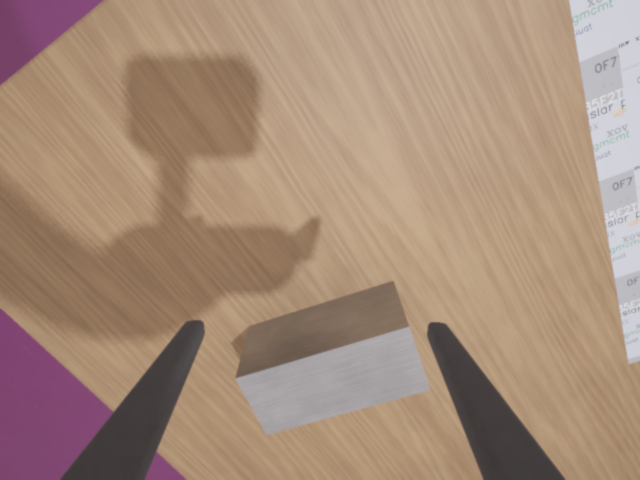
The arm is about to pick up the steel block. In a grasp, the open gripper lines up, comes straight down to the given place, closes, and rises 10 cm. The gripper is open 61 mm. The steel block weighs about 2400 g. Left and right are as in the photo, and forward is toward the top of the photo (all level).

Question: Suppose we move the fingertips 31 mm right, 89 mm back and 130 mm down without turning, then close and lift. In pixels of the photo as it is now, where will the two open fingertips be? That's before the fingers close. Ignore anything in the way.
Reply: [318, 325] and [412, 326]

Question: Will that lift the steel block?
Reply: No.

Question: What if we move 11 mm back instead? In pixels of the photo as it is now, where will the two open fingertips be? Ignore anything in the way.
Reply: [208, 361] and [423, 363]

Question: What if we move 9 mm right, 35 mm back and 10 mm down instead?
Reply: [250, 398] and [436, 400]

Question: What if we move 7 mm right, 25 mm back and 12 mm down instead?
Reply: [245, 371] and [433, 373]
